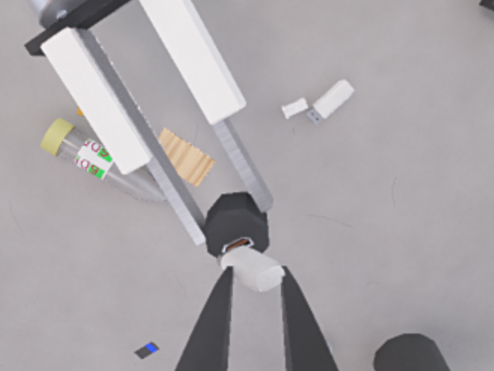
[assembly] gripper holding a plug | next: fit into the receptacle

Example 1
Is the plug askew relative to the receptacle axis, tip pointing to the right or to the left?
Left
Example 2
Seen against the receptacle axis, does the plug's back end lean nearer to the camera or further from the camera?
Nearer
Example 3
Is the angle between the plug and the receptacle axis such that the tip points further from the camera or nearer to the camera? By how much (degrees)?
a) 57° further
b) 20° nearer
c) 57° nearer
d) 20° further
d
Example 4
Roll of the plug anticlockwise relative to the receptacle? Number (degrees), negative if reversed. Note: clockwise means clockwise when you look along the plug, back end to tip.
-14
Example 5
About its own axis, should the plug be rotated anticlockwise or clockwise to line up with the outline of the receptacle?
Anticlockwise
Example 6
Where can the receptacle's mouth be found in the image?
(236, 246)
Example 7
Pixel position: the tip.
(228, 254)
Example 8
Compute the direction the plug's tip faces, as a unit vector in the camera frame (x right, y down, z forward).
[-0.45, -0.14, 0.88]
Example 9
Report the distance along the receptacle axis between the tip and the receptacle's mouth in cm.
0.50 cm
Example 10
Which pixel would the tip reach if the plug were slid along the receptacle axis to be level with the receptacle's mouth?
(229, 249)
